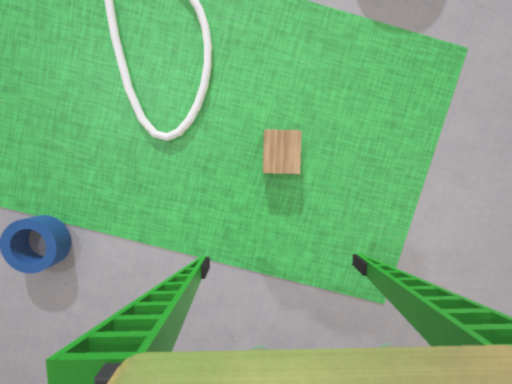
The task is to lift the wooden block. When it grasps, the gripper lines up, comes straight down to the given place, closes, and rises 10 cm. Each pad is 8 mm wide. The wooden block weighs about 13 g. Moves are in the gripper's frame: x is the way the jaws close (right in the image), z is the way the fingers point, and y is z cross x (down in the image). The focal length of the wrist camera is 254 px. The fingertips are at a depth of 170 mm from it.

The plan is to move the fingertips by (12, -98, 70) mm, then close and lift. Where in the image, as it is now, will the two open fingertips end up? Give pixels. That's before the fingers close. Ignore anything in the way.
(232, 127) and (337, 126)

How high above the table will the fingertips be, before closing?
7 mm

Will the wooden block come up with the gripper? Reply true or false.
false

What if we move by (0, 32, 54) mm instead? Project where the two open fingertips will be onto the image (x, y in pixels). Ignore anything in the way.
(221, 274) and (327, 272)

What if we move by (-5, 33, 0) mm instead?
(204, 309) and (343, 306)

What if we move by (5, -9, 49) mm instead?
(224, 230) and (335, 228)

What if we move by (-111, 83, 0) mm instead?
(53, 381) and (190, 378)

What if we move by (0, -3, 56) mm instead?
(220, 235) and (327, 233)

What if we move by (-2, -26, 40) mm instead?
(215, 212) and (331, 210)

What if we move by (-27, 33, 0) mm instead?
(171, 309) and (311, 307)

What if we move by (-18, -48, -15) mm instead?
(172, 192) and (333, 190)
